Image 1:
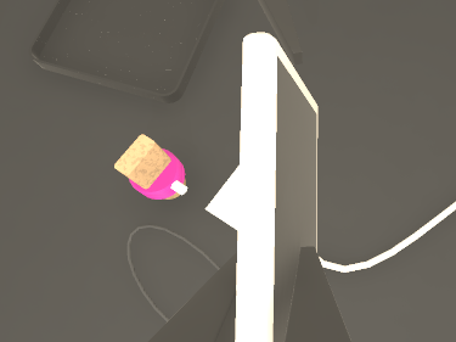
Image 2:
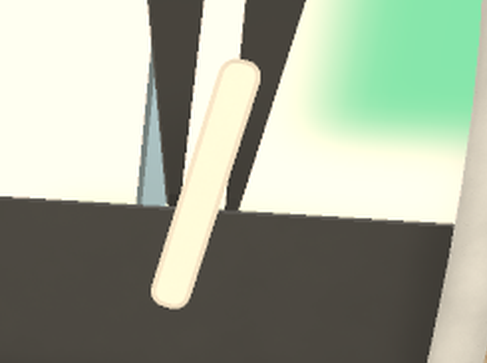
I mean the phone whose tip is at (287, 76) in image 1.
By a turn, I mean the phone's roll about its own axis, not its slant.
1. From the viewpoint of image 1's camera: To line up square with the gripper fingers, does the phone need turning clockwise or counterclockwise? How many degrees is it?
11 deg clockwise

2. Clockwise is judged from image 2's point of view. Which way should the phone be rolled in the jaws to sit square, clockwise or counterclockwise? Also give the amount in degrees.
11 deg counterclockwise

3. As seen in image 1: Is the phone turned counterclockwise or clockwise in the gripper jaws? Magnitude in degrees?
11 deg counterclockwise

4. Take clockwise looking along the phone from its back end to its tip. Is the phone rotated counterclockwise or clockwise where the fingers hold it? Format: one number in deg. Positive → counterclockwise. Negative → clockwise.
11
